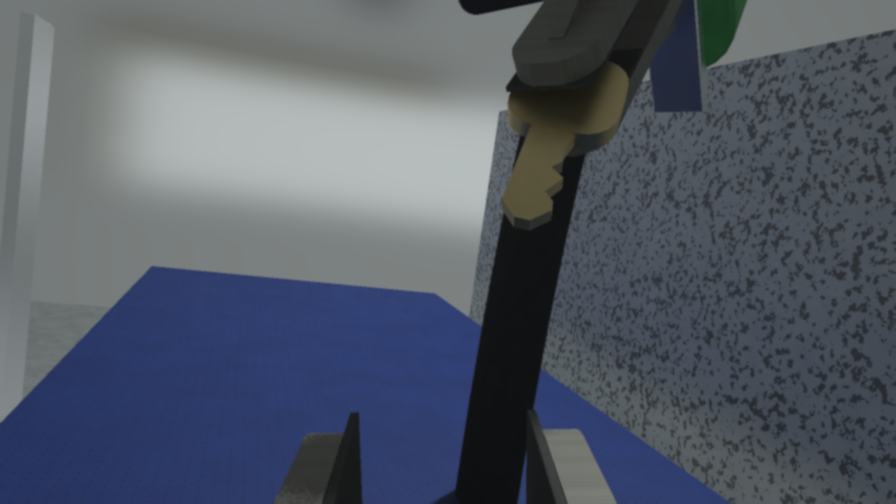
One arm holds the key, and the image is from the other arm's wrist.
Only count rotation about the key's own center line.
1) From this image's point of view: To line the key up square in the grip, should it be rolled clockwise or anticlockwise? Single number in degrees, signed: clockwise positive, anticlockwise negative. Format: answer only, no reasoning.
-18

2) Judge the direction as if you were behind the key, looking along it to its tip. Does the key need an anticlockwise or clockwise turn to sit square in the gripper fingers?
clockwise
